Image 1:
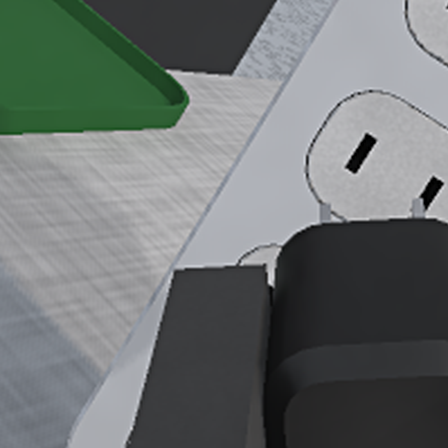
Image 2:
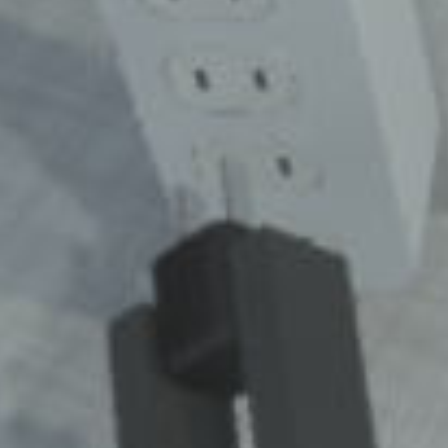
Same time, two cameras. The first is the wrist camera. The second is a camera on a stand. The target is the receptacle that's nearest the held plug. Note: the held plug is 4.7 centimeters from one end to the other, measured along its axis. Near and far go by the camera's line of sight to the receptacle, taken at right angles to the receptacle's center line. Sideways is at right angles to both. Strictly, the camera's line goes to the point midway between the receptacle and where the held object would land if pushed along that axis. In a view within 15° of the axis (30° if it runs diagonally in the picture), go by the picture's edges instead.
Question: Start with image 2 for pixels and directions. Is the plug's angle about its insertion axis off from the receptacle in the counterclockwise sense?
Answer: Yes.

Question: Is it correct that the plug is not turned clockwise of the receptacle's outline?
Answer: Yes

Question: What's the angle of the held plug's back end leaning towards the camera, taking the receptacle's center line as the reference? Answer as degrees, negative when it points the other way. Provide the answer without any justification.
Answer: -1

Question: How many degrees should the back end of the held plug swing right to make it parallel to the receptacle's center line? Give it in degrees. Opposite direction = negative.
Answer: -16

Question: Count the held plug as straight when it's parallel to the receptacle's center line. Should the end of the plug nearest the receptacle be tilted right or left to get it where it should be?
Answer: right
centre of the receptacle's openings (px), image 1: [394, 175]
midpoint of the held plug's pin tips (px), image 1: [372, 220]
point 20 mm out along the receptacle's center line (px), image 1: [377, 209]
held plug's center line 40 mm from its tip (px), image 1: [384, 412]
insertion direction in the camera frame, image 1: [0.18, -0.09, 0.98]
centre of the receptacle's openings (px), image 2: [231, 80]
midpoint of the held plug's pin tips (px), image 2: [210, 174]
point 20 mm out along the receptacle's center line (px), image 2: [214, 154]
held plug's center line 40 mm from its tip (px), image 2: [231, 340]
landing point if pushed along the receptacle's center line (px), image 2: [231, 80]
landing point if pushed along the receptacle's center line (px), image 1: [394, 174]

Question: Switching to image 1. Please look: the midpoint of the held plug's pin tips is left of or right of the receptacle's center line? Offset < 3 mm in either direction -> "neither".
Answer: neither
